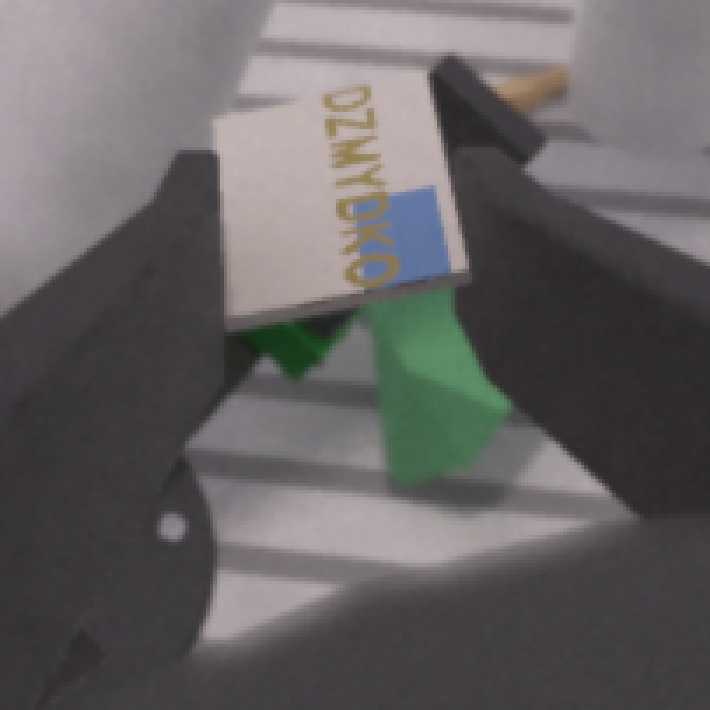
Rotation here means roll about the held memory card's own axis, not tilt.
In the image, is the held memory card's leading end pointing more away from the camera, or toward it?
Away

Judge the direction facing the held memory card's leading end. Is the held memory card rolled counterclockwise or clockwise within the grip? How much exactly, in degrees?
Clockwise, 14°

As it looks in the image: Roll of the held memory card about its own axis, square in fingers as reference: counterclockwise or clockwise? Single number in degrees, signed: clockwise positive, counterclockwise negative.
-14

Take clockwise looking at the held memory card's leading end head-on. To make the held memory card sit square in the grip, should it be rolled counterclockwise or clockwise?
Counterclockwise
